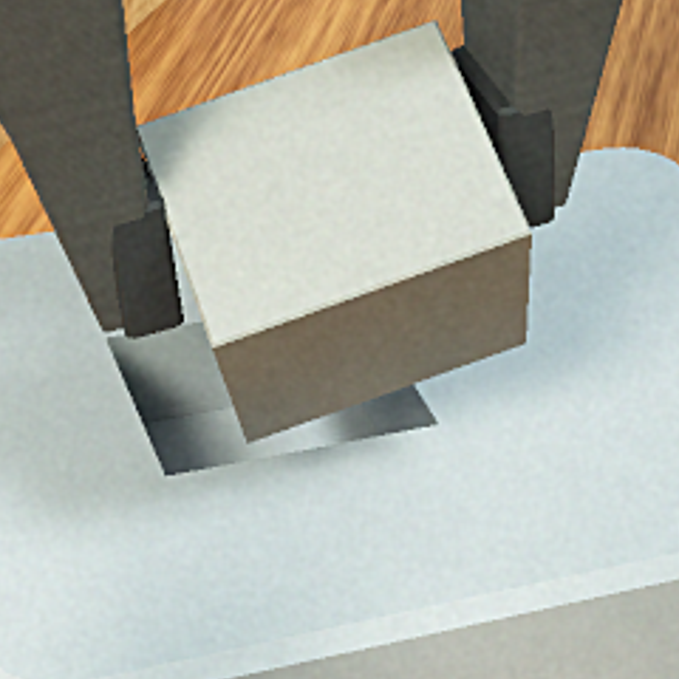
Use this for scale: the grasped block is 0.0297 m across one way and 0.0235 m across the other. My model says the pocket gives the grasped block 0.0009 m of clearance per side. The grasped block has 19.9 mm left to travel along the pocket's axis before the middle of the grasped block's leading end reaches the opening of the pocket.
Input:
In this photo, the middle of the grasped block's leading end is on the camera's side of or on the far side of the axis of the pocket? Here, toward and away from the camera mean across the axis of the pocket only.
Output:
camera's side
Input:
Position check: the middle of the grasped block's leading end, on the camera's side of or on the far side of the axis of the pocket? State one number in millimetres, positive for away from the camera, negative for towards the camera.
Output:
-10.2
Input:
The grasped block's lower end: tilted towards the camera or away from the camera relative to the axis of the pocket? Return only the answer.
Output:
away
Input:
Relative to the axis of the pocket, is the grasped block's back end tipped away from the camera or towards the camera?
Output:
towards
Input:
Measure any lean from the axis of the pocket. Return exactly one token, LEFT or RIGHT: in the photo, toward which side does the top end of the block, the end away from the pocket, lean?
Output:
LEFT
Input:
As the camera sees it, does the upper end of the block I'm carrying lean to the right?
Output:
No
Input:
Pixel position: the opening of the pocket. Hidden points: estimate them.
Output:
(268, 380)
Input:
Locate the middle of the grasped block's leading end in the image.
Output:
(347, 294)
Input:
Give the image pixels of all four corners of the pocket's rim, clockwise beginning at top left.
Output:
(105, 337), (358, 295), (439, 424), (165, 476)
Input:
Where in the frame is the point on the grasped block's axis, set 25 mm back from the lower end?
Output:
(328, 185)
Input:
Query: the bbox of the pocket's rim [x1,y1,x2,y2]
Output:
[105, 295, 439, 476]
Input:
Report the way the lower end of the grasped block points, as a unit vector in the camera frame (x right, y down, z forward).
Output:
[0.12, 0.38, 0.92]
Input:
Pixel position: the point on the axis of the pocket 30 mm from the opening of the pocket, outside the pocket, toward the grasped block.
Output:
(279, 154)
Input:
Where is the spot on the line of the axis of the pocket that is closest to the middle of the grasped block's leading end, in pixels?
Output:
(275, 234)
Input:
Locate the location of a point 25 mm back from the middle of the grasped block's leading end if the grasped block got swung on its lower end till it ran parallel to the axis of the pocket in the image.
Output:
(364, 80)
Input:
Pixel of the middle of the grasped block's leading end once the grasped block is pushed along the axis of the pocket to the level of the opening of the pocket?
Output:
(335, 442)
